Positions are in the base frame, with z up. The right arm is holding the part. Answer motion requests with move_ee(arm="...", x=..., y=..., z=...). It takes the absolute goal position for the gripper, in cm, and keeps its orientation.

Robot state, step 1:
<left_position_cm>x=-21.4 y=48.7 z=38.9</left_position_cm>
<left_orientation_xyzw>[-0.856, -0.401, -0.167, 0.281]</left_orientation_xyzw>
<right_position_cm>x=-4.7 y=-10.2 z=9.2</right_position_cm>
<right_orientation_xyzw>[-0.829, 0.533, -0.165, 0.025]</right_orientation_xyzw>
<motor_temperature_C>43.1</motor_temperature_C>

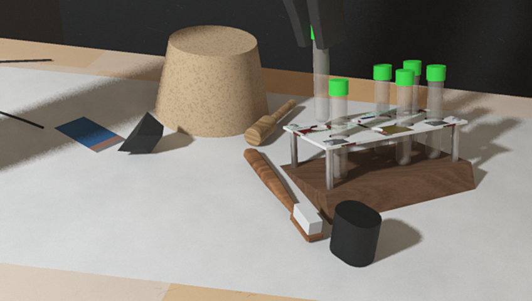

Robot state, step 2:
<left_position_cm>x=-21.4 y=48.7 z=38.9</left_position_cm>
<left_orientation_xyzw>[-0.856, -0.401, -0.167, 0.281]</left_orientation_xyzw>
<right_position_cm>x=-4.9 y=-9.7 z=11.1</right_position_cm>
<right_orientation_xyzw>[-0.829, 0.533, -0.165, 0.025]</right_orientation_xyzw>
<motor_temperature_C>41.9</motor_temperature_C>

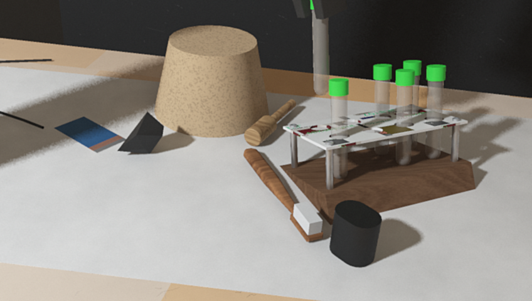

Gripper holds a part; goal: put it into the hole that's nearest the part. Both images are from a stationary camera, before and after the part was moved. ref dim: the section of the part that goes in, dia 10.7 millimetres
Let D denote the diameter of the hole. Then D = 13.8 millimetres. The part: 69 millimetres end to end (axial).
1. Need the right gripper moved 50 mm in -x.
move_ee(arm="right", x=-9.9, y=-9.7, z=11.1)
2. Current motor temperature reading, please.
41.9 C
